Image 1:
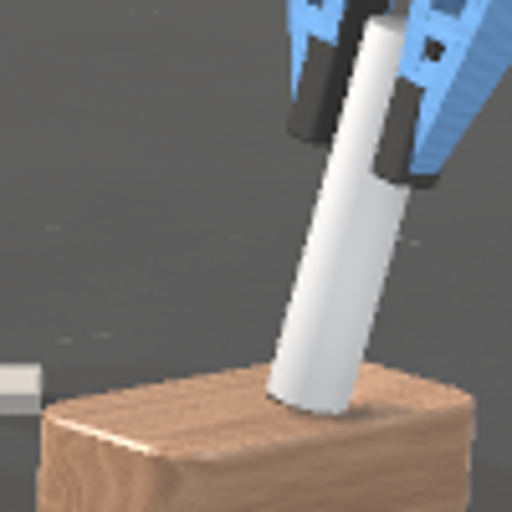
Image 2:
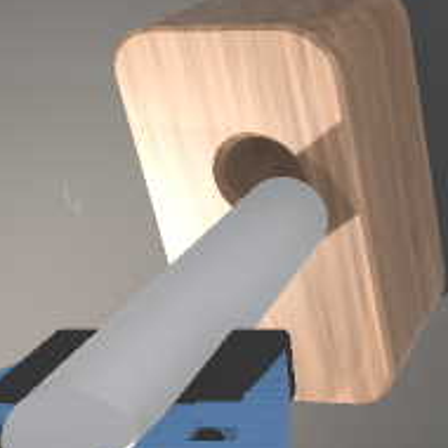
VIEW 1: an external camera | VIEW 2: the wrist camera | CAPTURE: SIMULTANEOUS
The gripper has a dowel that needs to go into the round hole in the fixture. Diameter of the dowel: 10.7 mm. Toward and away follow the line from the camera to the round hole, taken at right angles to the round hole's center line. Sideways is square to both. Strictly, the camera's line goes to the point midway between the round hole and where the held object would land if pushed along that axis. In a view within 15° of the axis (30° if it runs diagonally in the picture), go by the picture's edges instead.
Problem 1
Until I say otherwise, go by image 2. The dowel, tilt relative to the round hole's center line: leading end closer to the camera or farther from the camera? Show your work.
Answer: Leading end at (286, 216)
30 mm back along its center line: (184, 328)
If it were straight, that would be at (146, 361)
The difference has a component of 44.7 px closer to the camera
At about 7.63 px/mm, that's 44.7 / 7.63 = 5.9 mm
Its rear end leans asin(5.9 / 30) = 11° that way, so its leading end points farther from the camera
So: farther
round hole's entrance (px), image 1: (315, 397)
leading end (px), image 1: (307, 398)
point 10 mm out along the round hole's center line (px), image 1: (320, 322)
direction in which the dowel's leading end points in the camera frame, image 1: [-0.23, 0.91, 0.35]
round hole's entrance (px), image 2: (260, 178)
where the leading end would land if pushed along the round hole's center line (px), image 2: (290, 211)
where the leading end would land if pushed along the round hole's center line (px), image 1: (306, 407)
